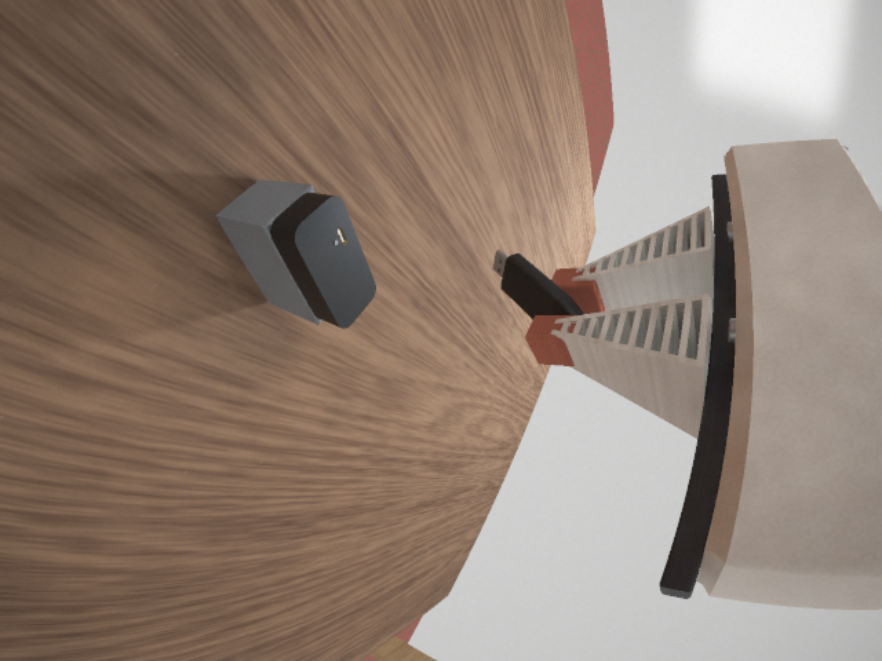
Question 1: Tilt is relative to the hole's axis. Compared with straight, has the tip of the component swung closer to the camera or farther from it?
farther

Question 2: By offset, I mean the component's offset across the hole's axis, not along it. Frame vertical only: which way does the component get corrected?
Toward the bottom

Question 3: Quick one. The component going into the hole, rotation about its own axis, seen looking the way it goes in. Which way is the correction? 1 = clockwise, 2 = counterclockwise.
2

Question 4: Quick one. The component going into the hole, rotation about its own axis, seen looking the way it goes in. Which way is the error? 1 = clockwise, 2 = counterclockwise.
1

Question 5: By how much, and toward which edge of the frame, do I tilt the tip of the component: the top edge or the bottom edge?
22° toward the bottom edge

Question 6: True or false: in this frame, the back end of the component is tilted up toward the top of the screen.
False

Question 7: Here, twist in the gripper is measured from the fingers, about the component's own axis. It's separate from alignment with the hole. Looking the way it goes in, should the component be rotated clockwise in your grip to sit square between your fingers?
No

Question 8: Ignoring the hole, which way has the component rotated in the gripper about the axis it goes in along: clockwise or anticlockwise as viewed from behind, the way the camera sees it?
clockwise

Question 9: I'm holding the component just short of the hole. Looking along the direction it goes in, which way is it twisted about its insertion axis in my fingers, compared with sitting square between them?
Clockwise

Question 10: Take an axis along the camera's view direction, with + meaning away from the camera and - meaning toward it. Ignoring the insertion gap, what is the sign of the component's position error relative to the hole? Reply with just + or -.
+

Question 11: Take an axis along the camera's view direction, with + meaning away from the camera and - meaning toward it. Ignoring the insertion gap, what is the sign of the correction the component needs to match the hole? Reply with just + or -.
-
